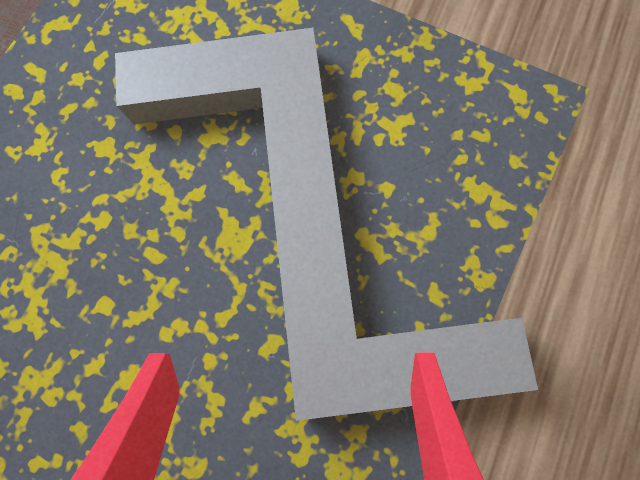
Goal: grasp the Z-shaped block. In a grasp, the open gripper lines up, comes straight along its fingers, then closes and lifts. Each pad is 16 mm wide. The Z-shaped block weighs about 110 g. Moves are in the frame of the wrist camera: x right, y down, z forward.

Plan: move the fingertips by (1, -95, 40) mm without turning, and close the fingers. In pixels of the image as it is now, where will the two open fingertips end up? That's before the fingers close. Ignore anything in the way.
(216, 53) and (389, 49)

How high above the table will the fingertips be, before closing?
56 mm

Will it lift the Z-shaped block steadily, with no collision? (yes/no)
no

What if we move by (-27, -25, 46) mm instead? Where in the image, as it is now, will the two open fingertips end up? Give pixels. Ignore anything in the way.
(139, 260) and (305, 259)

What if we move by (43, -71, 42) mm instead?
(341, 126) and (513, 123)
